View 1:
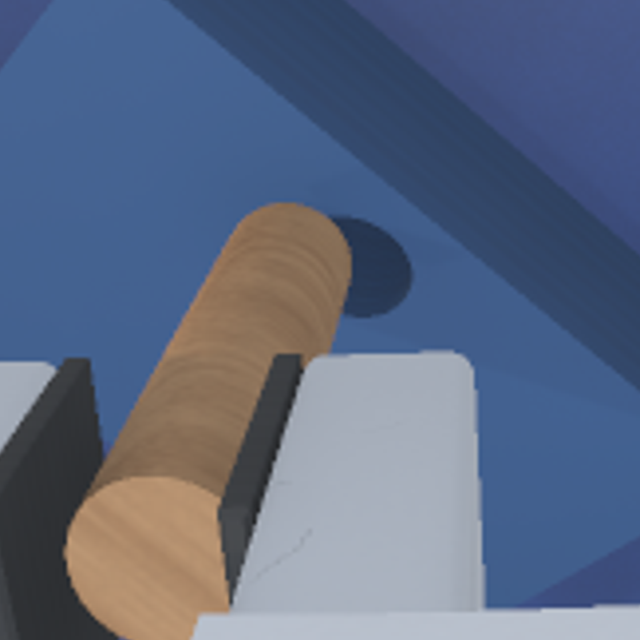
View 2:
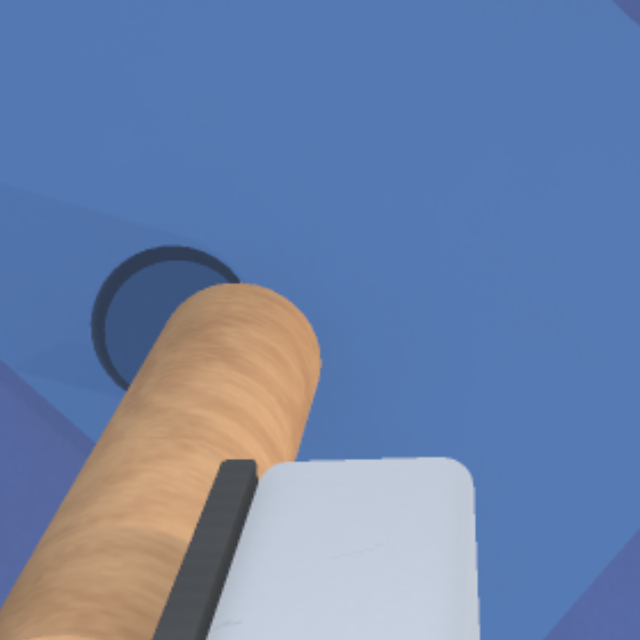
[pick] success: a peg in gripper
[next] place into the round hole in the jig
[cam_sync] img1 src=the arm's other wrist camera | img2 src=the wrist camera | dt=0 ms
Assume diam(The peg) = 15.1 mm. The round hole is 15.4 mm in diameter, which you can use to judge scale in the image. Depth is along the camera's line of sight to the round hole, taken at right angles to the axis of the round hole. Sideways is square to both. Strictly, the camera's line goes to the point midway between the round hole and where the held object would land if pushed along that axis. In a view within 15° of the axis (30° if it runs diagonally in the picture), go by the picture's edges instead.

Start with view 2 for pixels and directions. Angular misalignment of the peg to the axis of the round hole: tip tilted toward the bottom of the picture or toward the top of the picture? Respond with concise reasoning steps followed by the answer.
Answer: Tip at x=240, y=359
50 mm back along its center line: x=135, y=604
If it were straight, that would be at x=251, y=353
The difference has a component of 252.8 px toward the bottom of the picture
At about 15.03 px/mm, that's 252.8 / 15.03 = 16.8 mm
Its back end leans asin(16.8 / 50) = 20° that way, so its tip points toward the top of the picture
Answer: Up

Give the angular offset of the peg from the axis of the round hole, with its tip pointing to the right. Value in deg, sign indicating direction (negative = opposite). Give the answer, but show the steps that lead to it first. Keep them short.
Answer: Tip at x=240, y=359
50 mm back along its center line: x=135, y=604
If it were straight, that would be at x=251, y=353
The difference has a component of 115.6 px to the left
At about 15.31 px/mm, that's 115.6 / 15.31 = 7.6 mm
Its back end leans asin(7.6 / 50) = 9° that way, so its tip points to the right
Answer: 9

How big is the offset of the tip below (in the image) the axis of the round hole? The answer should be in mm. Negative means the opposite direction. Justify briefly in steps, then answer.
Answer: Tip at x=240, y=359, round hole at x=173, y=325
Gap along the axis ≈ 4.6 mm
Pushed straight in, it lands at x=239, y=360
Its miss has a component of 34.4 px toward the bottom of the picture
Scale that way ≈ 10.42 px/mm
Offset = 34.4 / 10.42 = 3.3 mm
Answer: 3.3
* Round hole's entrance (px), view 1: x=350, y=268
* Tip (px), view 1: x=288, y=264
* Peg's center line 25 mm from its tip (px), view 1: x=254, y=344
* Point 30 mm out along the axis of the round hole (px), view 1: x=283, y=445
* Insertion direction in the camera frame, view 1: [0.14, -0.61, 0.78]
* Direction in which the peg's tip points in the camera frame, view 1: [-0.02, -0.32, 0.95]
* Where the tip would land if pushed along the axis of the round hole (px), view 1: x=298, y=241
